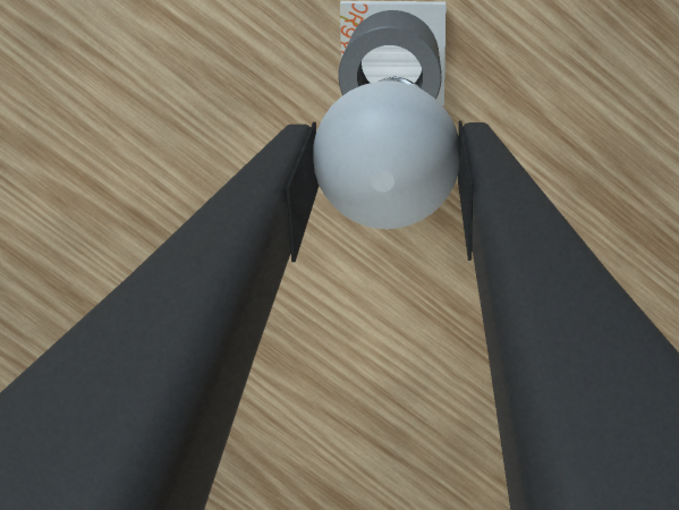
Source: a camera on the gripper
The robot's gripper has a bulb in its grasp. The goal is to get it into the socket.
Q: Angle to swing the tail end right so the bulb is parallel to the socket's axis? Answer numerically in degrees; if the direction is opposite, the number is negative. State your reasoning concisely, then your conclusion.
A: Leading end at (395, 107)
50 mm back along its center line: (383, 179)
If it were straight, that would be at (386, 188)
The difference has a component of 4.8 px left
At about 5.37 px/mm, that's 4.8 / 5.37 = 0.9 mm
Its tail end leans asin(0.9 / 50) = 1° that way, so its leading end points right
Final answer: 1

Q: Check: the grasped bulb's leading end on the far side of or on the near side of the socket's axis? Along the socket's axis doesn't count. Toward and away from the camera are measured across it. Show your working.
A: Leading end at (395, 107), socket at (390, 77)
Gap along the axis ≈ 18.1 mm
Pushed straight in, it lands at (397, 87)
Its miss has a component of 9.4 px to the far side
Scale that way ≈ 3.46 px/mm
Offset = 9.4 / 3.46 = 2.7 mm
Final answer: Far side

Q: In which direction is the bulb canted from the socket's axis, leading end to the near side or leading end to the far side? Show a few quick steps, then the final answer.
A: Leading end at (395, 107)
50 mm back along its center line: (383, 179)
If it were straight, that would be at (386, 188)
The difference has a component of 7.8 px to the near side
At about 4.94 px/mm, that's 7.8 / 4.94 = 1.6 mm
Its tail end leans asin(1.6 / 50) = 2° that way, so its leading end points to the far side
Final answer: Far side
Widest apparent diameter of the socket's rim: 66 px
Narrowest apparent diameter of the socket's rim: 63 px
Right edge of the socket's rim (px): (422, 81)
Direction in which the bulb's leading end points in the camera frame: [0.00, -0.26, 0.96]
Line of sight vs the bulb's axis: 16°
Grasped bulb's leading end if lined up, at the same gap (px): (387, 96)
